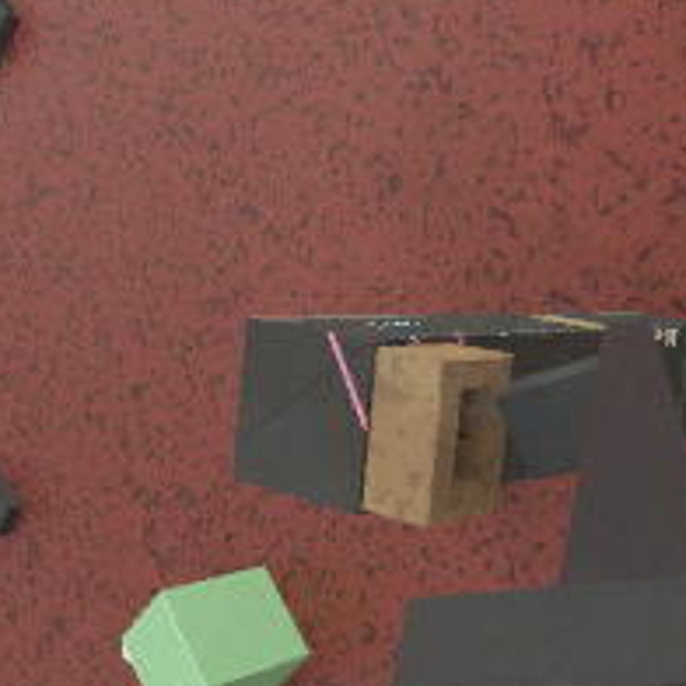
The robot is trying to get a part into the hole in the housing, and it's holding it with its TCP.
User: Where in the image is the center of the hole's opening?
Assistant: (472, 437)
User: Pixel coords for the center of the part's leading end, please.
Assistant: (522, 430)
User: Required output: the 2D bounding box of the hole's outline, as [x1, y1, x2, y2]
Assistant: [451, 386, 492, 491]
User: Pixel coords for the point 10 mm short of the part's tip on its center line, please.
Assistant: (569, 418)
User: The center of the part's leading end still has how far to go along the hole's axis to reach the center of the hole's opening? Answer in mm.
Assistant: 3.1 mm
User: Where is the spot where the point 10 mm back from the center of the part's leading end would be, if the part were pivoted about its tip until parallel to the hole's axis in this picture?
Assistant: (570, 441)
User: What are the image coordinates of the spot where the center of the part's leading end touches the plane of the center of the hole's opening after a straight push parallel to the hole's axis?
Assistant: (507, 427)
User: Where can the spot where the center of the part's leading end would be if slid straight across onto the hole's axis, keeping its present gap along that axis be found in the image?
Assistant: (487, 441)
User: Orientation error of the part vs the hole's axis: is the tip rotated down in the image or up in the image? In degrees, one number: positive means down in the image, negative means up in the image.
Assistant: 21
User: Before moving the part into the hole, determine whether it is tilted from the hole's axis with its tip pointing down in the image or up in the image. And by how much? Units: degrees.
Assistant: 21 deg down
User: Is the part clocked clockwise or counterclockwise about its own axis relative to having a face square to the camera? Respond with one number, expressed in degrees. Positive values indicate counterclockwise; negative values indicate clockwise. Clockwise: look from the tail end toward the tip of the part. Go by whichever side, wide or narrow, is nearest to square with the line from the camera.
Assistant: 20
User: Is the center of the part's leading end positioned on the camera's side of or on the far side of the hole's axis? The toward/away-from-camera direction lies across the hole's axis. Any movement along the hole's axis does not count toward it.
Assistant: far side
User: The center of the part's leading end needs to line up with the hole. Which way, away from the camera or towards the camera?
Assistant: towards
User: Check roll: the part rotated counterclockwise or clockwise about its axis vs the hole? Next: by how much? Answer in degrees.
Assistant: 23 deg counterclockwise
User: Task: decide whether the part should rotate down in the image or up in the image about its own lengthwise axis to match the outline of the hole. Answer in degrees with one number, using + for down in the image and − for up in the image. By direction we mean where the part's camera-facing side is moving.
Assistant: -23
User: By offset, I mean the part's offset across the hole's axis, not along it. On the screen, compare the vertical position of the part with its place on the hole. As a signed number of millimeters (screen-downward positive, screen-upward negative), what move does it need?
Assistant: +2.9 mm
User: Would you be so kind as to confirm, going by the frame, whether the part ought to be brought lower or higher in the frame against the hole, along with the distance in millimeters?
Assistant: Lower, 2.9 mm
